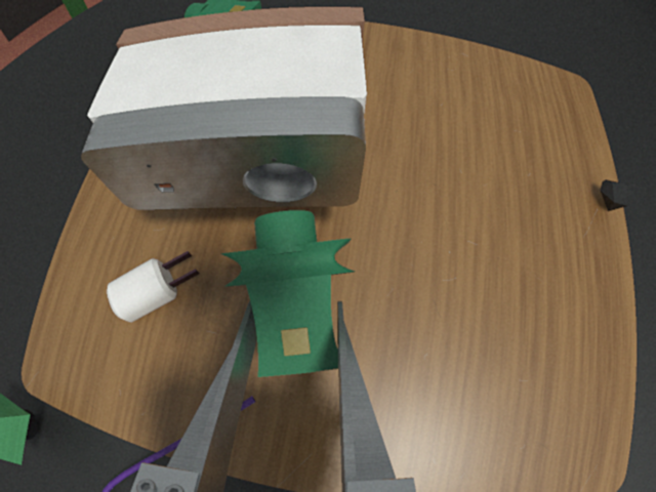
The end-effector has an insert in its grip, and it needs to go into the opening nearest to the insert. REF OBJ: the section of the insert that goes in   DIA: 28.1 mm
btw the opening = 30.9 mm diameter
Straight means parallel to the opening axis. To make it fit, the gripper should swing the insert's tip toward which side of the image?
Right
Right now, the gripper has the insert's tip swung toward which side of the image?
Left
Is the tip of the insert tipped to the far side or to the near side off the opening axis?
Near side
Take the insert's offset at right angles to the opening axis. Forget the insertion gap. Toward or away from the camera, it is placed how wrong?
Too far away from the camera
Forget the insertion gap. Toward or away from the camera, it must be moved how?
Toward the camera
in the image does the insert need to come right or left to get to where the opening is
left
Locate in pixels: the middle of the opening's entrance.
[279, 184]
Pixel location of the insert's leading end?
[284, 216]
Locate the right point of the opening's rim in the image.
[314, 186]
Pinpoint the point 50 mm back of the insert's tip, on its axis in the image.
[296, 324]
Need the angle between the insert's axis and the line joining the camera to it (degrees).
79°
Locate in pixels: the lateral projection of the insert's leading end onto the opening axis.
[278, 203]
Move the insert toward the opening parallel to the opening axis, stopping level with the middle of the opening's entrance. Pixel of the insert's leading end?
[285, 198]
